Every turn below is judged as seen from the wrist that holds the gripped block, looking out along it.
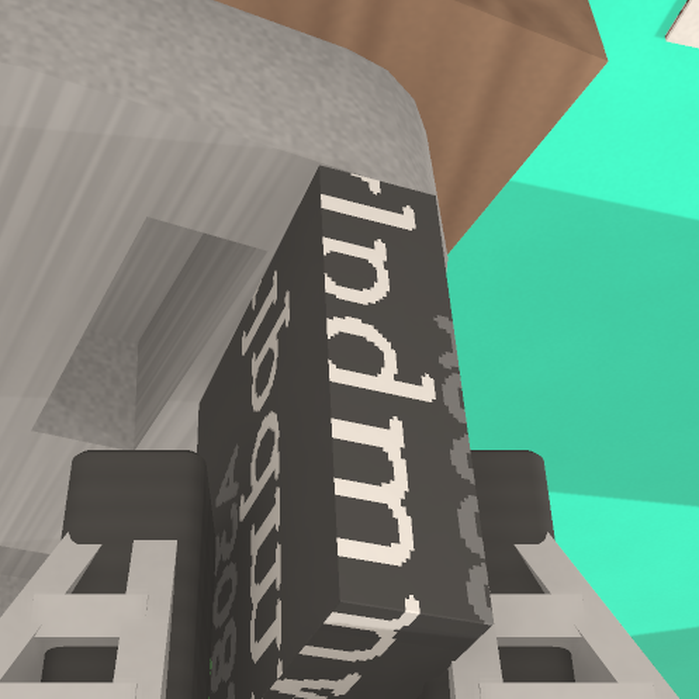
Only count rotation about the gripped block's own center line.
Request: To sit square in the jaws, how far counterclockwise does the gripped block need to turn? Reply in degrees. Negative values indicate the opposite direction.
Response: 20
